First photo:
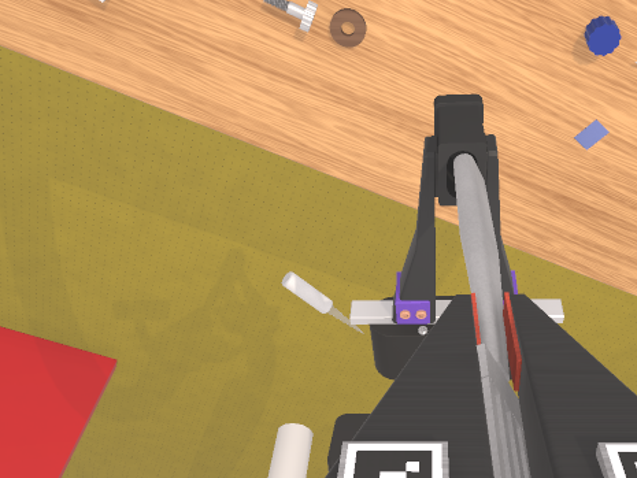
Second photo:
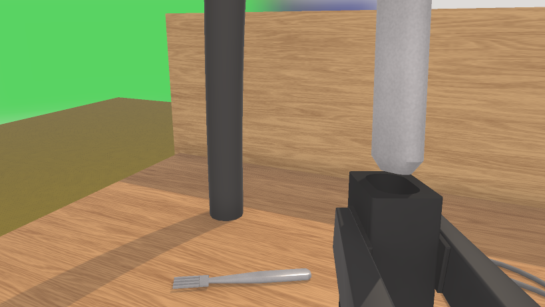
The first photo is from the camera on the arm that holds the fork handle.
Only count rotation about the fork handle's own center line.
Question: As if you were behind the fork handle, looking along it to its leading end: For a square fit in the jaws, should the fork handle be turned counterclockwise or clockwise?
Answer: Clockwise
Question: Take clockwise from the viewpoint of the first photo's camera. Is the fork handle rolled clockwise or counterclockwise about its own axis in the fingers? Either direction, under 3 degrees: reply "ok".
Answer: Counterclockwise
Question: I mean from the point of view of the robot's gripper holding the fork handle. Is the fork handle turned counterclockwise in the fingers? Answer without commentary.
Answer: Yes
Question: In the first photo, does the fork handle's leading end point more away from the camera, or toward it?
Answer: Away
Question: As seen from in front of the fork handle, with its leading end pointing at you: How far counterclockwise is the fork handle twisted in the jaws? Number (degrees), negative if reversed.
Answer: -27
